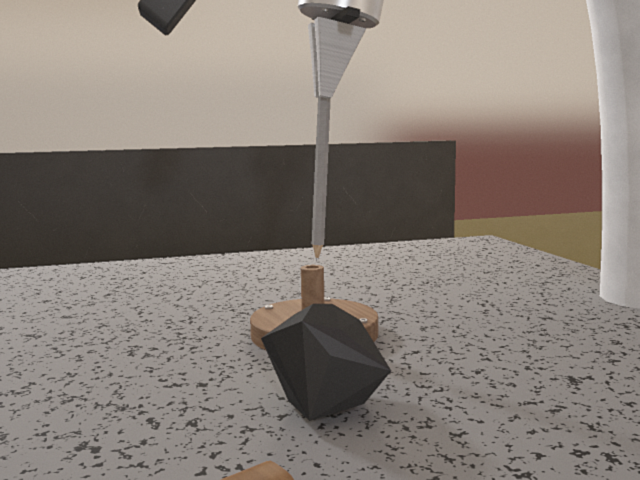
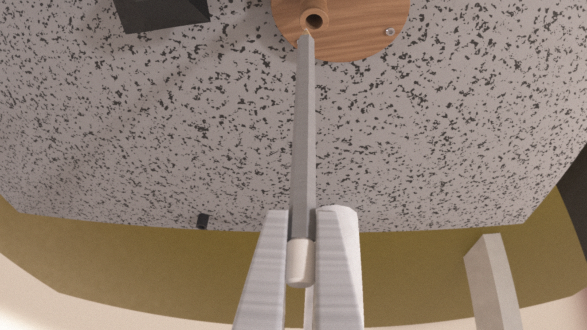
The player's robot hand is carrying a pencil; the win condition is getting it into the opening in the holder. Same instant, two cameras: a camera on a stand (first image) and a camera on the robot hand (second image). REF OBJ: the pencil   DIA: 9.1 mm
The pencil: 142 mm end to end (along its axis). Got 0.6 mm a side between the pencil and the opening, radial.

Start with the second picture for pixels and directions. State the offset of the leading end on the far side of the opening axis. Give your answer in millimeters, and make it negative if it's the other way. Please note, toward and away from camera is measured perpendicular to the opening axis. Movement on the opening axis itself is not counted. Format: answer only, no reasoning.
2.6

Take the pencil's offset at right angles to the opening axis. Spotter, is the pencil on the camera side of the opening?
No

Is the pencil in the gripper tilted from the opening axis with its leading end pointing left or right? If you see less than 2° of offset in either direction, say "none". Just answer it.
none

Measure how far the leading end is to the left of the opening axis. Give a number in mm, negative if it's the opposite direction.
4.5

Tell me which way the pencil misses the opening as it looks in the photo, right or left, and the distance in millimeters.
Left, 4.5 millimeters

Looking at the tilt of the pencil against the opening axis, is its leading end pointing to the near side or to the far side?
Near side

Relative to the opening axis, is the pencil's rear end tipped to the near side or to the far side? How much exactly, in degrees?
Far side, 4°
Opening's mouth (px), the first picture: (312, 267)
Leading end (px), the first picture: (317, 262)
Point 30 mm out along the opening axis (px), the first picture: (311, 227)
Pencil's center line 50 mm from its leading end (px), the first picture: (320, 194)
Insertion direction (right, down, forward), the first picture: [0.02, 0.98, 0.18]
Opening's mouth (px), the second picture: (314, 21)
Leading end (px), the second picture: (306, 28)
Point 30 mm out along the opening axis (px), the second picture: (314, 45)
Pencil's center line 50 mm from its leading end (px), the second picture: (305, 81)
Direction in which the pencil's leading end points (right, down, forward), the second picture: [0.04, -0.80, 0.59]
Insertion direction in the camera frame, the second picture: [0.04, -0.76, 0.64]
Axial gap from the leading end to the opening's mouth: 4.5 mm
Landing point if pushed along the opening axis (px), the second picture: (306, 25)
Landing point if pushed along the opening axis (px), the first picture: (317, 268)

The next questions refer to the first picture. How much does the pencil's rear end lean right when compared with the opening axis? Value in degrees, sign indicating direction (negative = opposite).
4

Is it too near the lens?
Yes
